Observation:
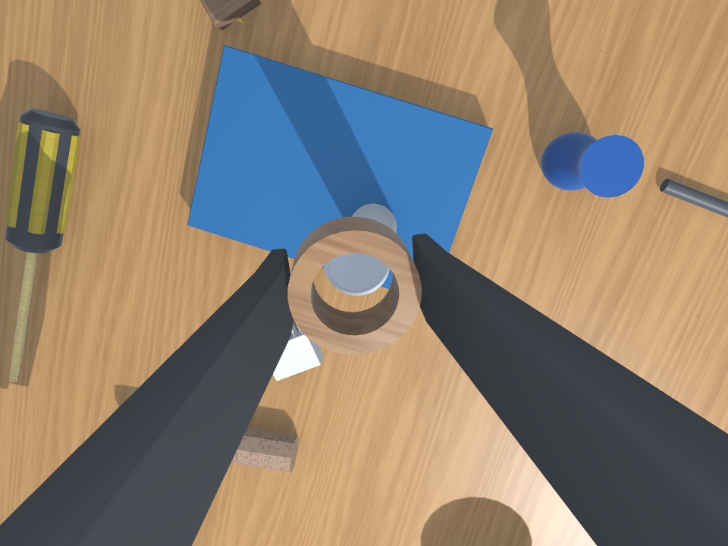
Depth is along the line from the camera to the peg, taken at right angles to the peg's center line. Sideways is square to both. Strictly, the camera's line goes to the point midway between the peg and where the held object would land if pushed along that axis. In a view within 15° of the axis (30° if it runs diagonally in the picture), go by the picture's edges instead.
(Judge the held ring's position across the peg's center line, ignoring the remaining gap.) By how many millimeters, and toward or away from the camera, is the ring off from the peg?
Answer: 1 mm away from the camera.

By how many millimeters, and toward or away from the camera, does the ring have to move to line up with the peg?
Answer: 1 mm toward the camera.

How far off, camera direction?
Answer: 1 mm too far from the camera.

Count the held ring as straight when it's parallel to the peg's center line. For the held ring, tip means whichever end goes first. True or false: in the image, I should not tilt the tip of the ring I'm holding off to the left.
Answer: True
